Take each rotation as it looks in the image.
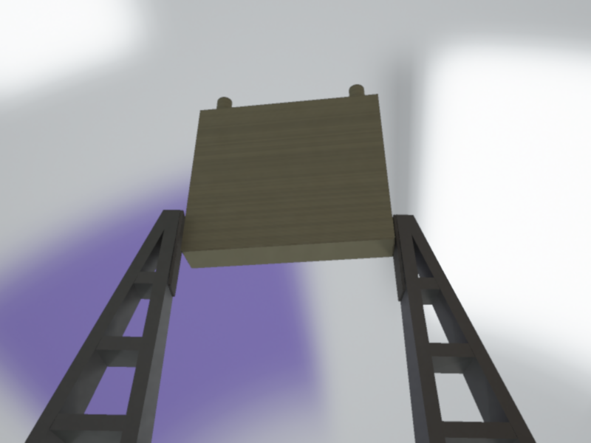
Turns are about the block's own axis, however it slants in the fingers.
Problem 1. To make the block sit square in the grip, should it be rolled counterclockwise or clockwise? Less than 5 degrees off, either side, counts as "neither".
clockwise
